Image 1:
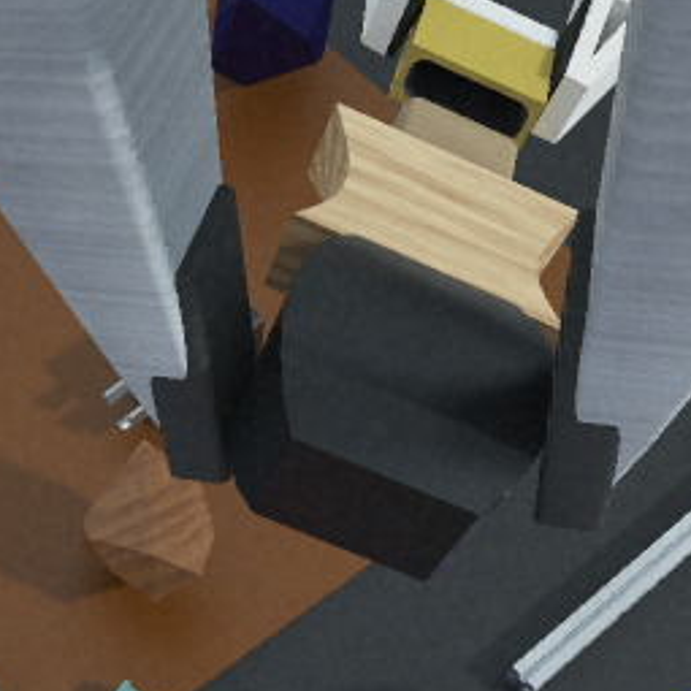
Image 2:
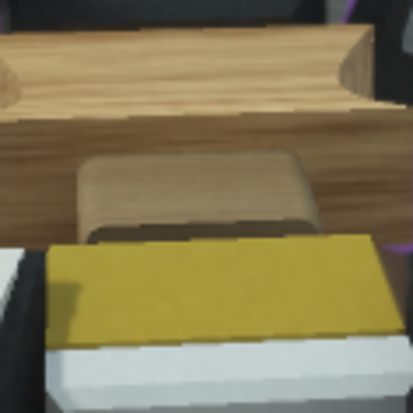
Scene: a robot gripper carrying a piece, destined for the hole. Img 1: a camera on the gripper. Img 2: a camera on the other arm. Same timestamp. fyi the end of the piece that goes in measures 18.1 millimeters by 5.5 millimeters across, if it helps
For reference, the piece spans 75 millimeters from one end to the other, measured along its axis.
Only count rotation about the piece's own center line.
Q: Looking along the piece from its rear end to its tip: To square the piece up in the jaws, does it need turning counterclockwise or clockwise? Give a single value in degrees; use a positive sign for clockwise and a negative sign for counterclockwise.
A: -23.2

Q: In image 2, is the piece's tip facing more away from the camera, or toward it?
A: toward

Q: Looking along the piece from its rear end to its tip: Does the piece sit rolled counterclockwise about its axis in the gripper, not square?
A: no

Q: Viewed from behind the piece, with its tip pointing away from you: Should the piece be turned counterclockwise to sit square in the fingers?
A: yes

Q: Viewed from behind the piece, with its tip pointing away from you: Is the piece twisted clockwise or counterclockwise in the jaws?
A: clockwise
